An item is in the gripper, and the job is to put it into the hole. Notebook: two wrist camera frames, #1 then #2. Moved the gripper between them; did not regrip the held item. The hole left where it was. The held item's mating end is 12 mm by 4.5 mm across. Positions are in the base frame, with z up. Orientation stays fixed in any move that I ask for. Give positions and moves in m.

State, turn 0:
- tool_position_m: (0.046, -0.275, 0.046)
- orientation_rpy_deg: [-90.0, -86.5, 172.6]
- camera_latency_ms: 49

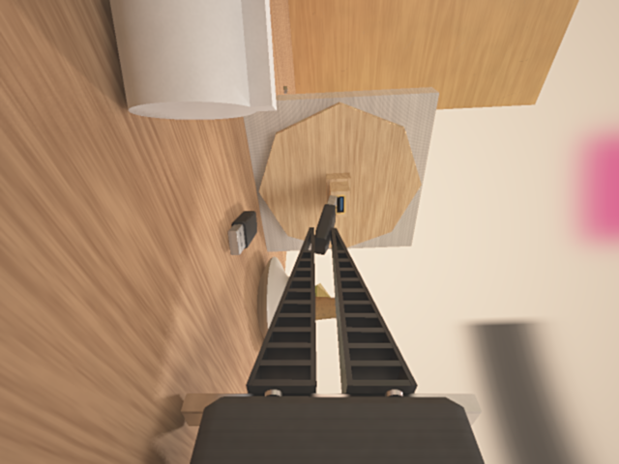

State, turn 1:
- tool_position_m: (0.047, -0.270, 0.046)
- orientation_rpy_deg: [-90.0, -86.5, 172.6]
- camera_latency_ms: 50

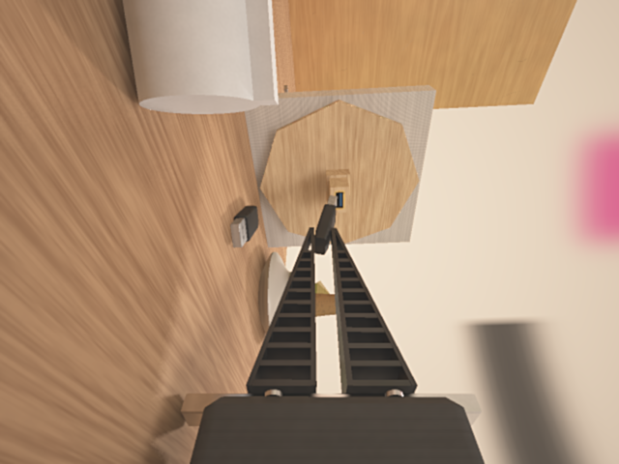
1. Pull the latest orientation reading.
[-90.0, -86.5, 172.6]
